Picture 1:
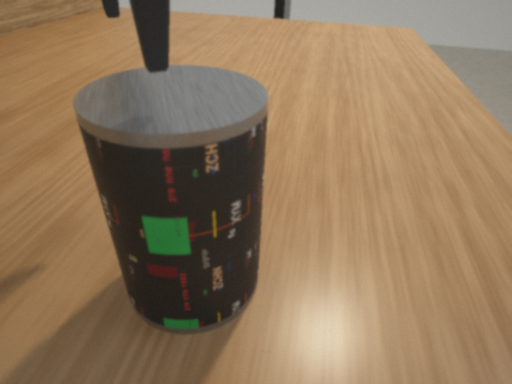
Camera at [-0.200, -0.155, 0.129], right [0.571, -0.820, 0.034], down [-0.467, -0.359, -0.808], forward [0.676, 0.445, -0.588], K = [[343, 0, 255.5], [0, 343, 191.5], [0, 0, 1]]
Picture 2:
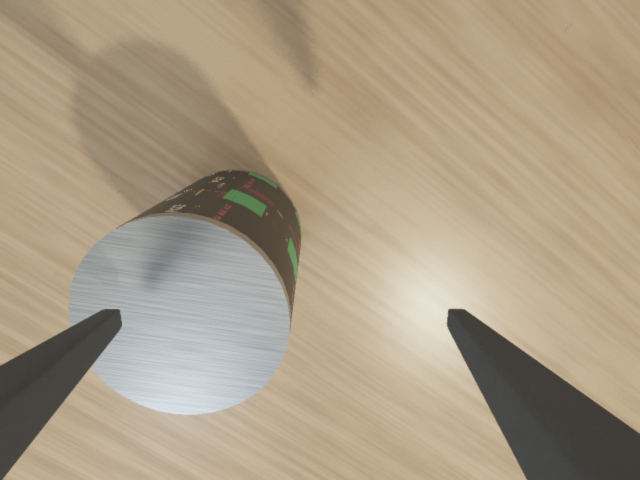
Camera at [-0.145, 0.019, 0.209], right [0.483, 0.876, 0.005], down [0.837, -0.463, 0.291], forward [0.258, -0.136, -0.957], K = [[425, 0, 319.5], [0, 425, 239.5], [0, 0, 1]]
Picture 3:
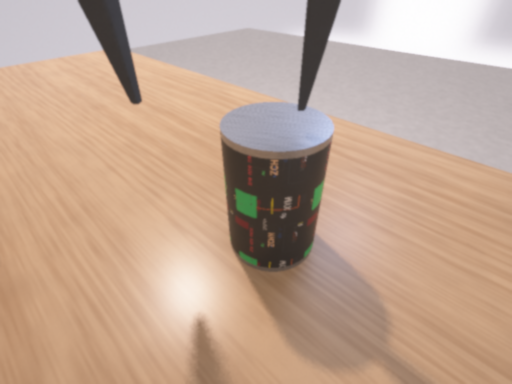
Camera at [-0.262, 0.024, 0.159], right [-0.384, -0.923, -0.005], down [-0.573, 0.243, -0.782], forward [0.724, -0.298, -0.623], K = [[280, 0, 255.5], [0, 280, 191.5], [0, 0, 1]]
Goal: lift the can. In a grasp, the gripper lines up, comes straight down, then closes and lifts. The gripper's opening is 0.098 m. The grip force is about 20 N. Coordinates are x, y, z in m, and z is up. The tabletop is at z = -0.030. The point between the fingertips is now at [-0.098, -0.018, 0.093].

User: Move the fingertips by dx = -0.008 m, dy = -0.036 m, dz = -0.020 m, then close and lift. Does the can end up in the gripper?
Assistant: Yes

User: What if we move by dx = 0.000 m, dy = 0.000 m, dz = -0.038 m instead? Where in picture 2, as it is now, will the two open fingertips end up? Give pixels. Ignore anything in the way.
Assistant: [163, 272] and [417, 272]

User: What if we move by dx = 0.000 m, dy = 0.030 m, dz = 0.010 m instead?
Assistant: [194, 286] and [558, 286]
